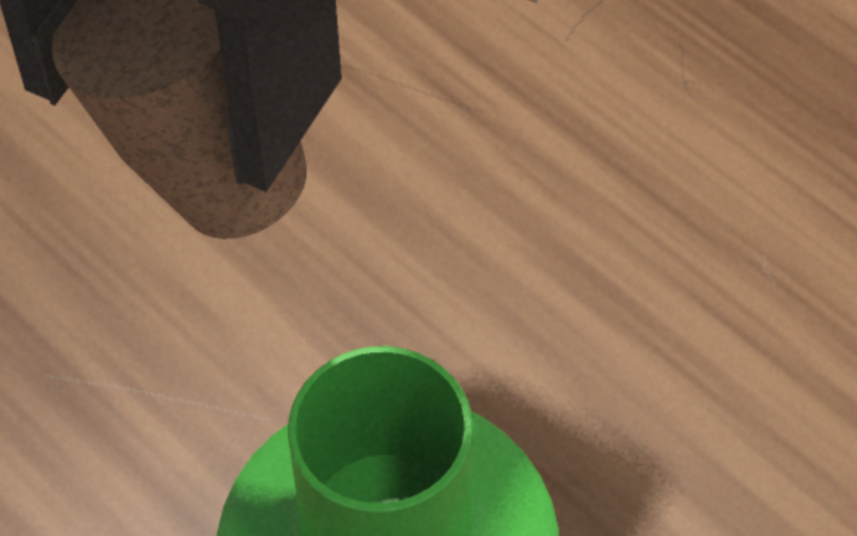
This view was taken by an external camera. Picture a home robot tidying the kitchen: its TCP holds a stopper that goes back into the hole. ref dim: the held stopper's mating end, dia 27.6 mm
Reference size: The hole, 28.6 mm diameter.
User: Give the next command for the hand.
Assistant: Tilt the stopper's upper end 15 degrees right and 6 degrees toward the camera, pivoting on its leading end. Shift the stopper 17.7 mm right and 20.8 mm toward the camera. Then slide it straight in.
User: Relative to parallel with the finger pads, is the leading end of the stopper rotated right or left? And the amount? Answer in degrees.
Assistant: 16 degrees right
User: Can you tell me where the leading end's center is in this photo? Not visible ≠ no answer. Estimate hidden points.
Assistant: (243, 184)
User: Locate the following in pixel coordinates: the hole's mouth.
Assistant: (380, 425)
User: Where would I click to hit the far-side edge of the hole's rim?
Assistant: (370, 352)
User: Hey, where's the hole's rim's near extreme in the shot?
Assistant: (389, 502)
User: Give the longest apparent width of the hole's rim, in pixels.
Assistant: 168
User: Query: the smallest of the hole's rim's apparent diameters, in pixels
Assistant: 150
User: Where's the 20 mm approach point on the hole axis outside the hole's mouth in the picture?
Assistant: (376, 367)
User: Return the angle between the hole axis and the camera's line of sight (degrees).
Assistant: 28
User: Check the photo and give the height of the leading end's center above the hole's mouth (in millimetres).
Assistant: 45.5
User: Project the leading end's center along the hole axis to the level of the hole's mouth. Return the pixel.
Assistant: (265, 332)
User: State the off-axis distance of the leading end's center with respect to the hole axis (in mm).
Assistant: 27.3
